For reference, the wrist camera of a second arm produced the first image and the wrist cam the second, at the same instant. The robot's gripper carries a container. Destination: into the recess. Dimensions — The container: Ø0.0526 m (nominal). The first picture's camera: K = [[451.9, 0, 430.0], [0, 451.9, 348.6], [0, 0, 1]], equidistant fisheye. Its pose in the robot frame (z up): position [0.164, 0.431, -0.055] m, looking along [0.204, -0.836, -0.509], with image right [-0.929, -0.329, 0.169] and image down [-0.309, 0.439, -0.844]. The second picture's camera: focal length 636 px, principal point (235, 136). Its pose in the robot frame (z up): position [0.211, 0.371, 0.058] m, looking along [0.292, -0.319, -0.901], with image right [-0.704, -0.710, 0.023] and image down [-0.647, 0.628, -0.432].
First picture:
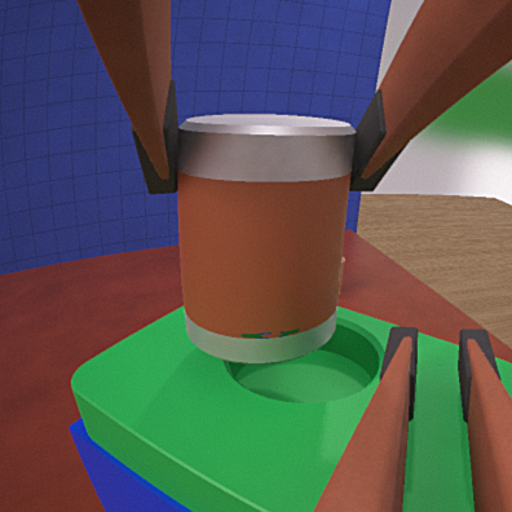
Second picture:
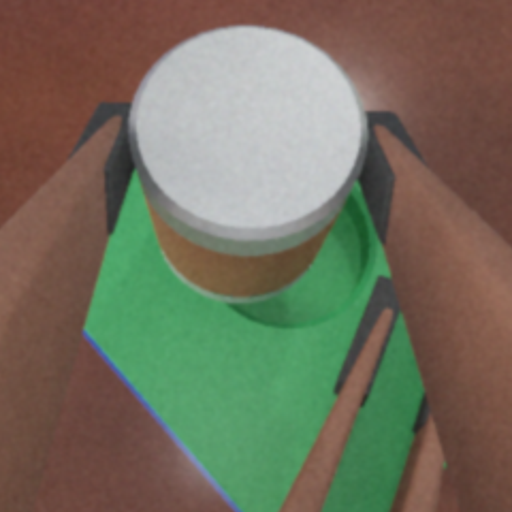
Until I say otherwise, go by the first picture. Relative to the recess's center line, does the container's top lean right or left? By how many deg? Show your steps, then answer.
Leading end at (261, 325)
50 mm back along its center line: (263, 181)
If it were straight, that would be at (263, 181)
The difference has a component of 0.0 px right
At about 3.24 px/mm, that's 0.0 / 3.24 = 0.0 mm
Its top leans asin(0.0 / 50) = 0° that way
So: 0 degrees

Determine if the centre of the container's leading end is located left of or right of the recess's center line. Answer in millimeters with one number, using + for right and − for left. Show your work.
Leading end at (261, 325), recess at (304, 350)
Gap along the axis ≈ 11.5 mm
Pushed straight in, it lands at (261, 353)
Its miss has a component of 42.5 px left
Scale that way ≈ 2.72 px/mm
Offset = 42.5 / 2.72 = 15.6 mm
So: -15.6
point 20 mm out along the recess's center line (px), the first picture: (306, 301)
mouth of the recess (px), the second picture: (286, 235)
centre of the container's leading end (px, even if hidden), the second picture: (239, 220)
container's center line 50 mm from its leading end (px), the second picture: (245, 155)
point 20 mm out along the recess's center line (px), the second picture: (292, 215)
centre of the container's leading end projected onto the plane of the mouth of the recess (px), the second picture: (238, 230)
